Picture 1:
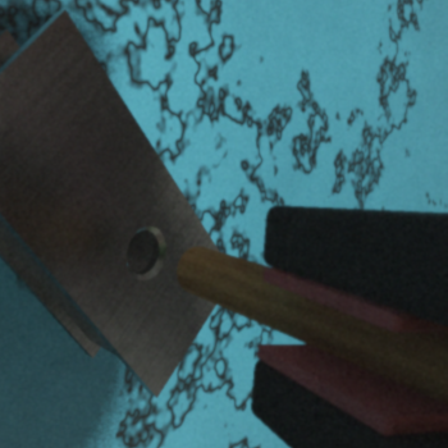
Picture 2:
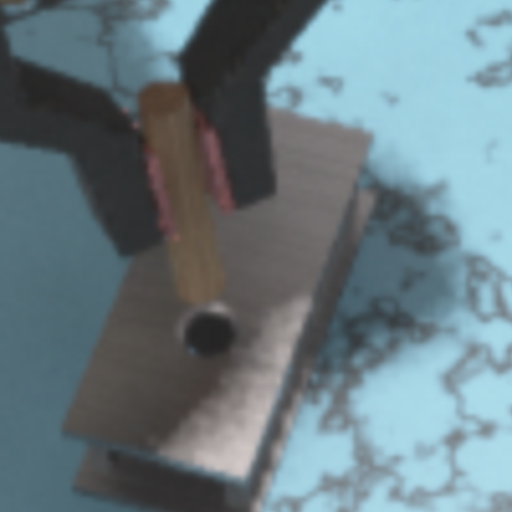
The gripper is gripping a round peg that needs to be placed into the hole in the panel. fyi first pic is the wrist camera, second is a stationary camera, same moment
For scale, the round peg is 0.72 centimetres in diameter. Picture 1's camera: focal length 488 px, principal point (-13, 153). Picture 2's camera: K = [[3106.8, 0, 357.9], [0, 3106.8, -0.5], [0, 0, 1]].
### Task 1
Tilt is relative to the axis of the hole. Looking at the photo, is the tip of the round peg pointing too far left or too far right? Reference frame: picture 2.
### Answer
It's pointing too far right.
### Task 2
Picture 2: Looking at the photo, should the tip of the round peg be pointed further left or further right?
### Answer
It should be pointed further left.
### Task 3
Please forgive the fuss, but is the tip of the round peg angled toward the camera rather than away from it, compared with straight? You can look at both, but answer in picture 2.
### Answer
Yes
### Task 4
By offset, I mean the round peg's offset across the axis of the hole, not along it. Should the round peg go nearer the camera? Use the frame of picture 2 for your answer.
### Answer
Yes
